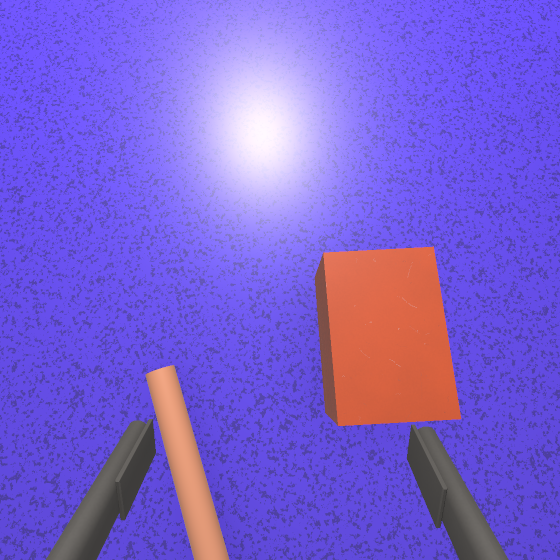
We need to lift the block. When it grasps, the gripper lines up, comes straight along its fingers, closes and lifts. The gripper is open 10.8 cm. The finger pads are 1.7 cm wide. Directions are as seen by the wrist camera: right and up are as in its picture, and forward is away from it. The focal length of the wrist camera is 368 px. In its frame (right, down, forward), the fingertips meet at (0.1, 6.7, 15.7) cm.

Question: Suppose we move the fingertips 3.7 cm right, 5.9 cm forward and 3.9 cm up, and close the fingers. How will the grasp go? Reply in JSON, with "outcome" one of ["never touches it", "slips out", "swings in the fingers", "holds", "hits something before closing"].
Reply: {"outcome": "holds"}

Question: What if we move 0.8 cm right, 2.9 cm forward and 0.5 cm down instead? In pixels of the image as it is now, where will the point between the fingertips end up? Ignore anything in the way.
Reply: (297, 422)

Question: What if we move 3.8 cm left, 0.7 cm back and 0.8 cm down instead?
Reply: (187, 465)

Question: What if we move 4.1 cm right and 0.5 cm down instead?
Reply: (376, 450)

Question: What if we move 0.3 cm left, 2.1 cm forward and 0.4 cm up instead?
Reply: (274, 411)

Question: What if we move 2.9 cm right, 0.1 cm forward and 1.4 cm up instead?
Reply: (348, 405)

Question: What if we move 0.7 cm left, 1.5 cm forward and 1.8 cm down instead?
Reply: (266, 462)
